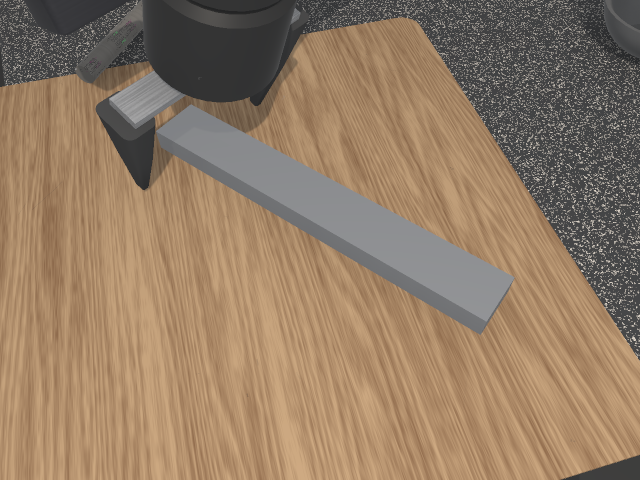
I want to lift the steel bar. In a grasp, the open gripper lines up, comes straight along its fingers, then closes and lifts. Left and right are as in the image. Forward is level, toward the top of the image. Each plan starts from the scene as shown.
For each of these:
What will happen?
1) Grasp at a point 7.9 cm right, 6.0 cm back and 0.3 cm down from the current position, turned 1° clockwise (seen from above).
It's held firmly, and lifts cleanly.
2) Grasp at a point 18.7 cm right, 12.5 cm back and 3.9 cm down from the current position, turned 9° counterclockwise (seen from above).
A finger hits the table on the way in.
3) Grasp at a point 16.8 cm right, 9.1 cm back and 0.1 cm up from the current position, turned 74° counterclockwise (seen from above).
It slips out as the fingers close.
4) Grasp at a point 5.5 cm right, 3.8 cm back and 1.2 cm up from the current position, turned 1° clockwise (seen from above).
The fingers miss it, and close on air.
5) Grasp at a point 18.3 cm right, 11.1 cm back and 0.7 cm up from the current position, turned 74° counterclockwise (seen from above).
It slips out as the fingers close.
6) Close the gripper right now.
It swings in the fingers, since they grip too far from its center of mass.
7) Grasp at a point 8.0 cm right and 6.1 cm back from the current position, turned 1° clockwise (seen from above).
It's held firmly, and lifts cleanly.
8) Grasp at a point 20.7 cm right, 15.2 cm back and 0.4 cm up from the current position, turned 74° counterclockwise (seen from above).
A finger hits the steel bar on the way in.
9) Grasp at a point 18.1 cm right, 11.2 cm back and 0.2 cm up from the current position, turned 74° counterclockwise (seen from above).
It slips out as the fingers close.
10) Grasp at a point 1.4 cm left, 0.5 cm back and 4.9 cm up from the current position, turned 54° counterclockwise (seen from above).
The fingers miss it, and close on air.
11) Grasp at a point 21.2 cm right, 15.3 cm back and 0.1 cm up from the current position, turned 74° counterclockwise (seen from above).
A finger hits the steel bar on the way in.
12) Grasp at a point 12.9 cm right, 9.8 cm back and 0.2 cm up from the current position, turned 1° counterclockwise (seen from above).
It swings in the fingers, since they grip too far from its center of mass.
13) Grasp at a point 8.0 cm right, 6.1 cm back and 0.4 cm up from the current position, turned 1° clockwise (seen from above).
It's held firmly, and lifts cleanly.
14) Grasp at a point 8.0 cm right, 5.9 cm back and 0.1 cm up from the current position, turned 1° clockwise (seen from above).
It's held firmly, and lifts cleanly.
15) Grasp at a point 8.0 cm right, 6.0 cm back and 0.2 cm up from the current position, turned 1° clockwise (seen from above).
It's held firmly, and lifts cleanly.
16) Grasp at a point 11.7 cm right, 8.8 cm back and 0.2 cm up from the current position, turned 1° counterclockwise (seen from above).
It swings in the fingers, since they grip too far from its center of mass.
